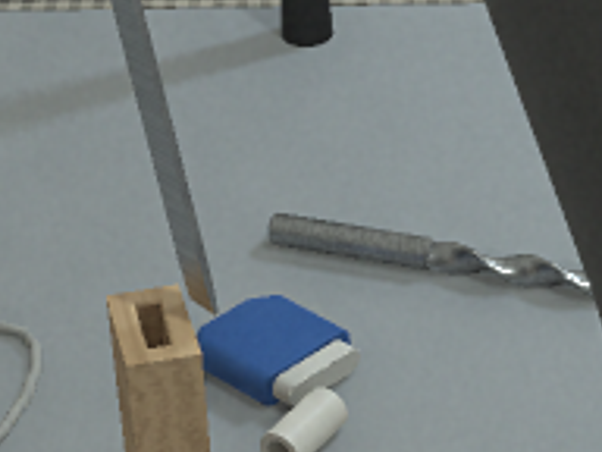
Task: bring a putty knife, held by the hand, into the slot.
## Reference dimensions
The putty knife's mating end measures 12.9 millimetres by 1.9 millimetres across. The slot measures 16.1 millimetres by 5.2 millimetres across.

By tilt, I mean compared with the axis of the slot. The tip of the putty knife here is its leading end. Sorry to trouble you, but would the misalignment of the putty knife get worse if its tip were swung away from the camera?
No

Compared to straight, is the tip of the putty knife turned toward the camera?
Yes

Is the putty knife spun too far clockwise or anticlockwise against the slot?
anticlockwise

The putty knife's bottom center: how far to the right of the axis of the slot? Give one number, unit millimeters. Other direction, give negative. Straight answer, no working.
11.2

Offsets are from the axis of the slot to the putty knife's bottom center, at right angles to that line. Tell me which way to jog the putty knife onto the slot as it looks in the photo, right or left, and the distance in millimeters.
Left, 11.2 millimeters

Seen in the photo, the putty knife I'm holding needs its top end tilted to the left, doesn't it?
No

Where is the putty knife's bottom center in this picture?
(204, 306)

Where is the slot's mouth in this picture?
(152, 324)

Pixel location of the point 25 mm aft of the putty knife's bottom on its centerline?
(176, 198)

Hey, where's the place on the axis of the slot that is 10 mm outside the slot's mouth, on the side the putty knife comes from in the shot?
(148, 285)

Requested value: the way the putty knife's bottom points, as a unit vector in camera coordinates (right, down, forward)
[0.18, 0.86, 0.47]

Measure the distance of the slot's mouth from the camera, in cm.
54.3 cm

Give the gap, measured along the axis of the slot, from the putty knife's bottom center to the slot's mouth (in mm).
1.8

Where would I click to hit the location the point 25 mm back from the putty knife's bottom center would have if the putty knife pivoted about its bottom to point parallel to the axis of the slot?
(195, 206)

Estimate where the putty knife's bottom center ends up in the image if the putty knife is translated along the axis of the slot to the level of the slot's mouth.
(204, 312)
